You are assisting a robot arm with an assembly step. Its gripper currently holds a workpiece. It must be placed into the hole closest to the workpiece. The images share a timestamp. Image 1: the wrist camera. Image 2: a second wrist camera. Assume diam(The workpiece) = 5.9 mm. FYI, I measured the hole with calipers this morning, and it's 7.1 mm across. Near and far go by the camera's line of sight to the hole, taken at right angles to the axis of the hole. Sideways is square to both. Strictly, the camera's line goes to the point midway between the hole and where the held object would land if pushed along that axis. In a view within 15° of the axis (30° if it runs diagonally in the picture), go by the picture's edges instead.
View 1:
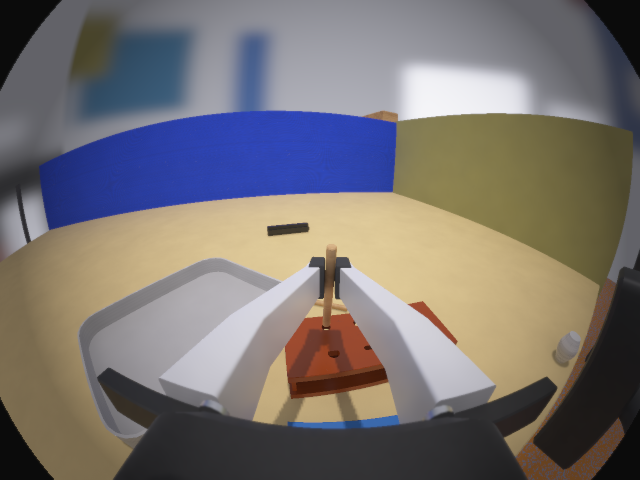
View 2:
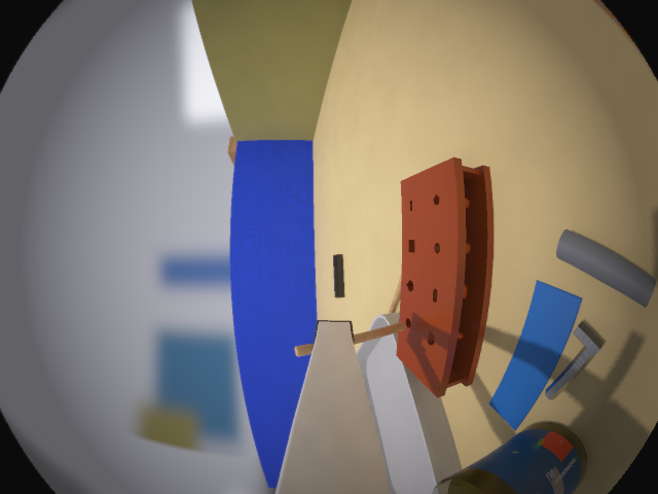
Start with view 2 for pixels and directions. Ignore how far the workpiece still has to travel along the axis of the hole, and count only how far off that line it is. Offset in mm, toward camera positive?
1.9 mm
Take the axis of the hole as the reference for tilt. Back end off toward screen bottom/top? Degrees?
Toward screen bottom, 6°
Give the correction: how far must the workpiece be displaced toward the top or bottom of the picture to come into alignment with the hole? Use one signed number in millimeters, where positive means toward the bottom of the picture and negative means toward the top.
-1.4 mm
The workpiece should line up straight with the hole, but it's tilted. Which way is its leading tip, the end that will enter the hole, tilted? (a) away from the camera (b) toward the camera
a
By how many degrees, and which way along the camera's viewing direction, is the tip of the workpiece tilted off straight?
10° away from the camera
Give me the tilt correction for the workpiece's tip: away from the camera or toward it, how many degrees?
Toward the camera, 10°
